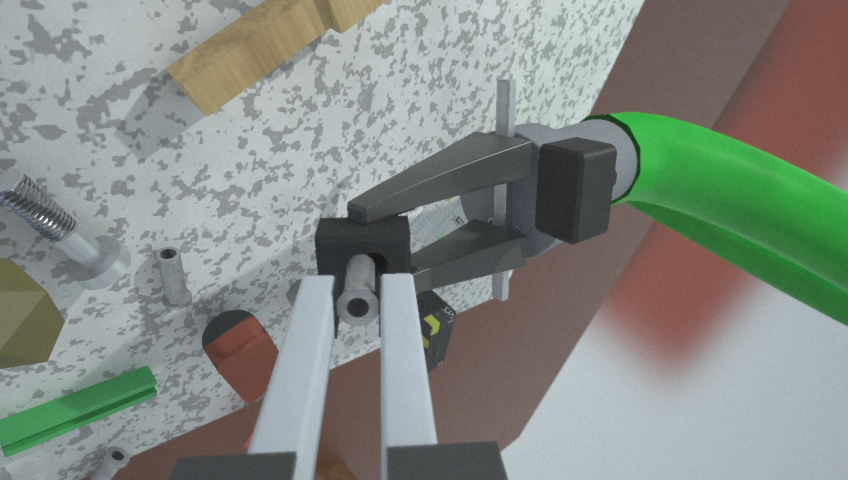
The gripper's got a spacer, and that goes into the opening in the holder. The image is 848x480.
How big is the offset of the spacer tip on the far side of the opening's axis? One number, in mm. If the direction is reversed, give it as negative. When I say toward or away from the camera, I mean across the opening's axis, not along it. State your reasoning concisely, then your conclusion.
Leading end at [361, 266], opening at [373, 266]
Gap along the axis ≈ 5.6 mm
Pushed straight in, it lands at [361, 260]
Its miss has a component of 4.6 px towards the camera
Scale that way ≈ 2.32 px/mm
Offset = 4.6 / 2.32 = 2.0 mm
=> -2.0
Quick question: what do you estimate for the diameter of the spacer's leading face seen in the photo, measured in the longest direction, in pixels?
28 px
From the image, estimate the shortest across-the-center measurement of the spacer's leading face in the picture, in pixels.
25 px
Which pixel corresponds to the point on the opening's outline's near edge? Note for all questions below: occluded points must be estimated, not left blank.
[374, 253]
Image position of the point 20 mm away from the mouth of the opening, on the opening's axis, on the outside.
[373, 289]
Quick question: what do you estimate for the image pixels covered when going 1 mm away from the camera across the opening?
2.3
